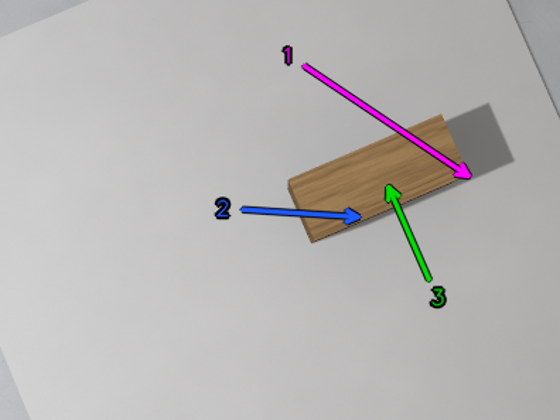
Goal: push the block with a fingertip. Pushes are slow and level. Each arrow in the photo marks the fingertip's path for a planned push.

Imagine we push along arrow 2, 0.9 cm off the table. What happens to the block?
It slides, and turns counterclockwise by about 15° (seen from above).

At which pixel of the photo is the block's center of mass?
(372, 182)

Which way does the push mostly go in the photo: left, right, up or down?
right

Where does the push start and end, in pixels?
From (242, 209) to (358, 217)
